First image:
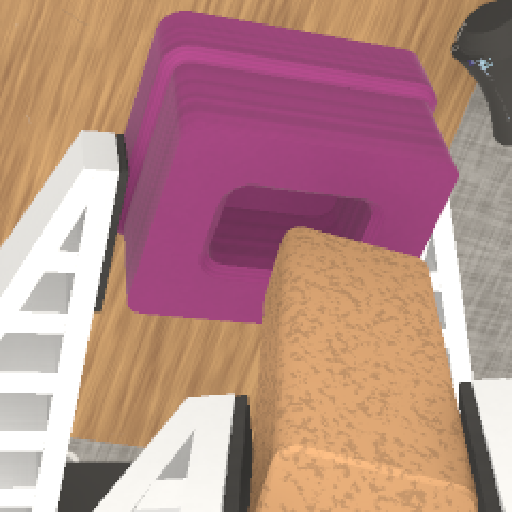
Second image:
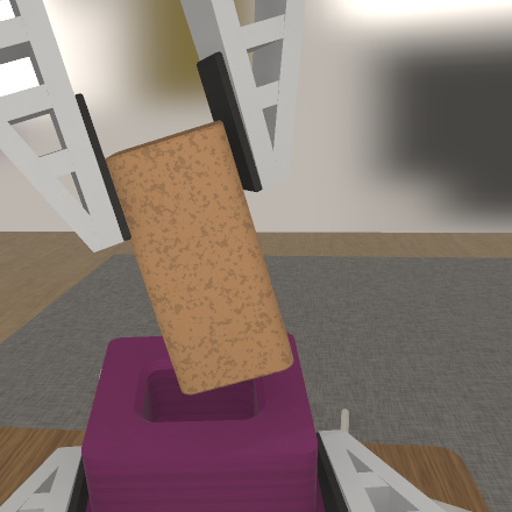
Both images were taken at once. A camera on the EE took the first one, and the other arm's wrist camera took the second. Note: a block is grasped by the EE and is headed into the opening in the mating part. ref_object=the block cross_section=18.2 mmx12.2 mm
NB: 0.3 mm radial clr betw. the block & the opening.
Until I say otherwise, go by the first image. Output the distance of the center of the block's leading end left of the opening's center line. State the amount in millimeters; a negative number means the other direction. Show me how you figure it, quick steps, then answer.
Leading end at (346, 285), opening at (292, 239)
Gap along the axis ≈ 5.3 mm
Pushed straight in, it lands at (337, 252)
Its miss has a component of 40.1 px right
Scale that way ≈ 8.11 px/mm
Offset = 40.1 / 8.11 = 4.9 mm
Answer: -4.9
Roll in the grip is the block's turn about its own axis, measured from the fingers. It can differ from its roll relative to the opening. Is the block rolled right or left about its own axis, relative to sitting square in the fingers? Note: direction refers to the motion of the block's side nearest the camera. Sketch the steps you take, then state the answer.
Across its leading end, its midline runs from (273, 266) to (418, 303)
Square in the fingers, that would run from (270, 289) to (421, 280)
So it's rolled about 20° right
Answer: Right
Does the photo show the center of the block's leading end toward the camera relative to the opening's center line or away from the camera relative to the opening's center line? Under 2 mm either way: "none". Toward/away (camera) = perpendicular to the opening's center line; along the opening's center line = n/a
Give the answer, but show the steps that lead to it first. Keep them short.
The first image: leading end at (346, 285), opening at (292, 239)
The second image: leading end at (237, 365), opening at (199, 387)
Let g be the gap along the axis, d the offset away from the first image's camera, and s the offset to the right in the first image
s ≈ 4.9 mm
In the first image it looks 6.7 mm out along the axis: 0.71 g + 0.7 d - 0.02 s = 6.7
In the second image it looks 2.9 mm out along the axis: 0.76 g - 0.59 d + 0.28 s = 2.9
Solving: g = 5.3 mm, d = 4.3 mm
Answer: Away
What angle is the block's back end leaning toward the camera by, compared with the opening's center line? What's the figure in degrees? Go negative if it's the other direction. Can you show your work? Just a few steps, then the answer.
If it were straight, the block would be seen about 48° from end-on
It's seen about 31° from end-on
Its back end leans 48 - 31 = 17° toward the camera, so its leading end points away from the camera
Answer: 17
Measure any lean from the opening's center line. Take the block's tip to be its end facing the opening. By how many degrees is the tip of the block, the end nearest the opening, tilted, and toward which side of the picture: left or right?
7° to the right
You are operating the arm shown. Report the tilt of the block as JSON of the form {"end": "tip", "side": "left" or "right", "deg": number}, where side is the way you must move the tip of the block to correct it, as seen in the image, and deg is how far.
{"end": "tip", "side": "left", "deg": 7}
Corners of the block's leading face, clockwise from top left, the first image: (287, 221), (433, 259), (403, 347), (259, 310)
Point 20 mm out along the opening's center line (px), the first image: (323, 375)
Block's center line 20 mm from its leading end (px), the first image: (353, 391)
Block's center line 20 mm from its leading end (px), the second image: (200, 251)
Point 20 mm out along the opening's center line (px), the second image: (192, 284)
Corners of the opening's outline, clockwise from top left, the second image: (147, 364), (253, 360), (258, 413), (139, 416)
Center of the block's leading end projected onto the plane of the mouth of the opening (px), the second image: (238, 391)
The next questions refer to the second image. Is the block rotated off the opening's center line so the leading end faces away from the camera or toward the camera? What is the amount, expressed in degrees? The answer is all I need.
Toward, 13 degrees
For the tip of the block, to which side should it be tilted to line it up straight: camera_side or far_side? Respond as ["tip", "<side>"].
["tip", "far_side"]
